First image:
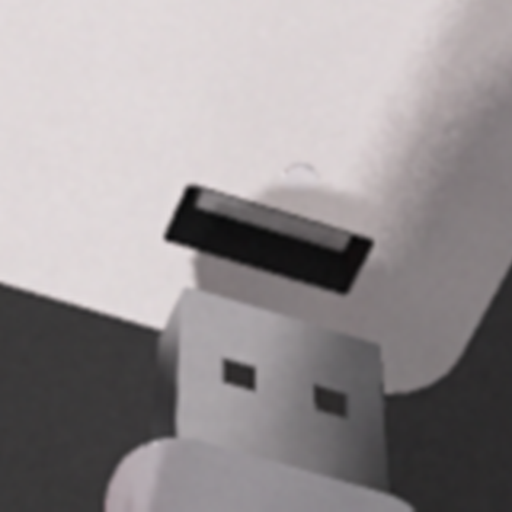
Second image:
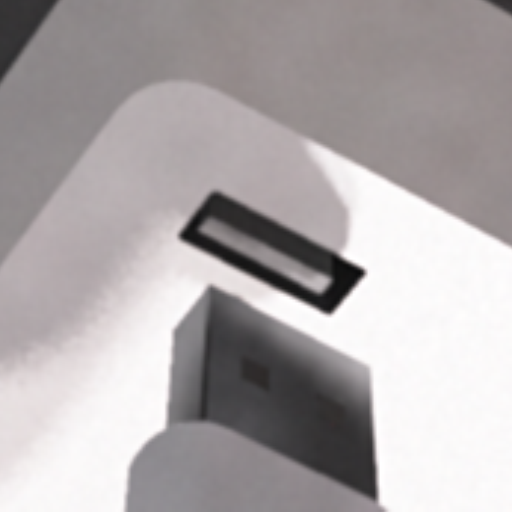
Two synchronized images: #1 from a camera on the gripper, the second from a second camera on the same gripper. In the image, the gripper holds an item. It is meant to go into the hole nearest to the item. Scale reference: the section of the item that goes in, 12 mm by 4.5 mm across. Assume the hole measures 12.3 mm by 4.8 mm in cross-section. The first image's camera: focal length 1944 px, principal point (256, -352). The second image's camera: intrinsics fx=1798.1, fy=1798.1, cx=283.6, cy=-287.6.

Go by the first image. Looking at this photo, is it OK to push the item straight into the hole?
Yes. It's lined up and straight, so push it straight in.
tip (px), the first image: (269, 341)
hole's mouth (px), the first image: (268, 240)
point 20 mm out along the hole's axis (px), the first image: (270, 504)
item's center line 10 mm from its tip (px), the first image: (270, 480)
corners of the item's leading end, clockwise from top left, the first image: (183, 282), (382, 342), (352, 398), (156, 340)
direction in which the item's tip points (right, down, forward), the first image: [0.00, -0.40, 0.92]
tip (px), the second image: (272, 346)
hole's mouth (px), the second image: (273, 254)
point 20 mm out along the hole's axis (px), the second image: (271, 498)
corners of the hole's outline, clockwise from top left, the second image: (213, 188), (370, 270), (330, 318), (174, 237)
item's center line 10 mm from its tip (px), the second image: (271, 474)
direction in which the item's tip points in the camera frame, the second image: [0.00, -0.40, 0.92]
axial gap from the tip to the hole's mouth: 8.4 mm
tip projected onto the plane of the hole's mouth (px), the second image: (273, 254)
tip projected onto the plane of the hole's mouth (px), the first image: (268, 240)

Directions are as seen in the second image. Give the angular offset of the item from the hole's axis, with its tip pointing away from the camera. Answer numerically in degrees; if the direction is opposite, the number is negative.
0
